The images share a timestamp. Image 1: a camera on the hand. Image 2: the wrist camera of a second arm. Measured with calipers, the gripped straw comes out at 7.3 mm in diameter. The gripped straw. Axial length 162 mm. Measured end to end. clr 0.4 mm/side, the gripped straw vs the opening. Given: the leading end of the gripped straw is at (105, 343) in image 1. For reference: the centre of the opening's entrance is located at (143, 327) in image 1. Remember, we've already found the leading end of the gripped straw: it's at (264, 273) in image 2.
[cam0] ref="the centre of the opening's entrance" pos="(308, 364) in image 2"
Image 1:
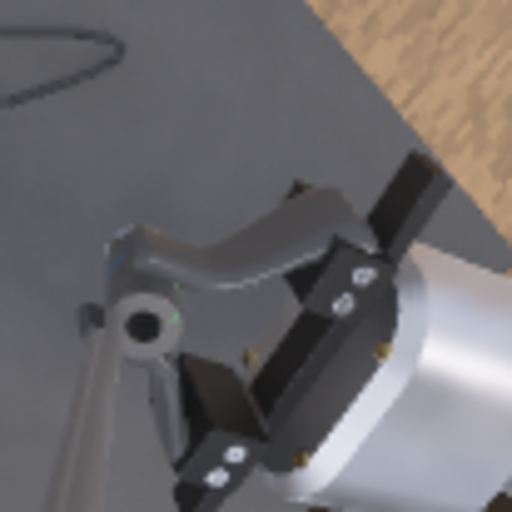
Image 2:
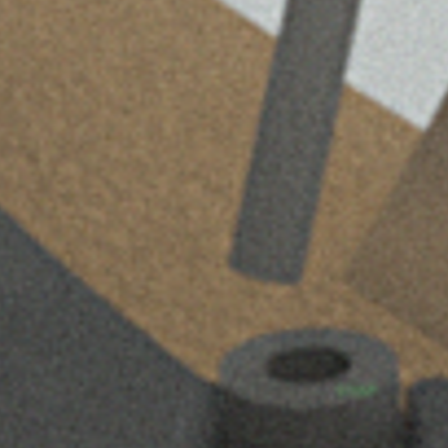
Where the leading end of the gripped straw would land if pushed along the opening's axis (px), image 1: (105, 328)
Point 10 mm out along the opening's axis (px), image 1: (145, 351)
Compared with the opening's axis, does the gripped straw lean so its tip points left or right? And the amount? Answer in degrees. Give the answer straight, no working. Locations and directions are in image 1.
Right, 2°
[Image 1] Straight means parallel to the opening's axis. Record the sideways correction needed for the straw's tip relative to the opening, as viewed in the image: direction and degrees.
Left, 2°
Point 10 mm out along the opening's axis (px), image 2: (299, 267)
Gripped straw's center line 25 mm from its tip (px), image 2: (318, 25)
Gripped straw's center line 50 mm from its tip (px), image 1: (92, 408)
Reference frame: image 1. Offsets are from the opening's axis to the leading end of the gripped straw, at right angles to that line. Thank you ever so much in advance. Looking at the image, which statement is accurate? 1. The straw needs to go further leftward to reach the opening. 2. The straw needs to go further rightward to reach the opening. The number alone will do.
2
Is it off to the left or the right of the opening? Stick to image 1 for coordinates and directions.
left
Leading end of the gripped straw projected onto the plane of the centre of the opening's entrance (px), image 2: (270, 332)
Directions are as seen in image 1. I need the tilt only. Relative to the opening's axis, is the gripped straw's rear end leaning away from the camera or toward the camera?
Toward
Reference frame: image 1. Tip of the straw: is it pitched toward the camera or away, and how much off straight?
Away, 18°
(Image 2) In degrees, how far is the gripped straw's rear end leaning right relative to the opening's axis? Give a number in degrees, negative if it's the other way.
16
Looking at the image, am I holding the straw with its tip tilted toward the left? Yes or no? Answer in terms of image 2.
Yes
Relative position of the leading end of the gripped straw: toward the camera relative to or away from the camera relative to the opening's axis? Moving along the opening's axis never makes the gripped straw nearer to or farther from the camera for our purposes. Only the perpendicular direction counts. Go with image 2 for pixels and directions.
Away
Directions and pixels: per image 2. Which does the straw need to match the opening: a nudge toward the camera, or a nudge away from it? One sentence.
It needs a nudge toward the camera.
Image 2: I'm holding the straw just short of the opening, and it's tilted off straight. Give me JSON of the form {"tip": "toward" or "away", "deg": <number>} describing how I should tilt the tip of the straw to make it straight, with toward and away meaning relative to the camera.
{"tip": "away", "deg": 9}
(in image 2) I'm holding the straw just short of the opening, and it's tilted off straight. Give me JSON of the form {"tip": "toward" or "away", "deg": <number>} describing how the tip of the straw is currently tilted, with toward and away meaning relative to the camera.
{"tip": "toward", "deg": 9}
